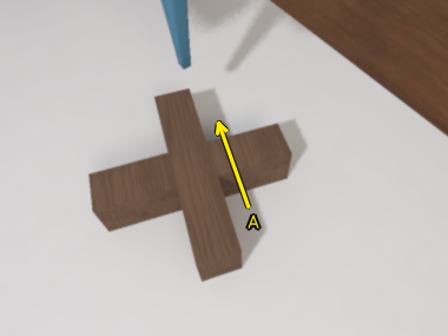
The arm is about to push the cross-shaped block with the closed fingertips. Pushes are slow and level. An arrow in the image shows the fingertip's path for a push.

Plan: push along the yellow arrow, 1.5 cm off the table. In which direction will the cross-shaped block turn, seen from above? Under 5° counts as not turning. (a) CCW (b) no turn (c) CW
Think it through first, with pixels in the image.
The push goes from (248, 206) to (218, 123).
In the image, it goes mostly up.
The center of mass is at (194, 176).
The push's line passes right of the center of mass.
Pushing up, right of the center of mass, turns it counterclockwise.
Answer: a
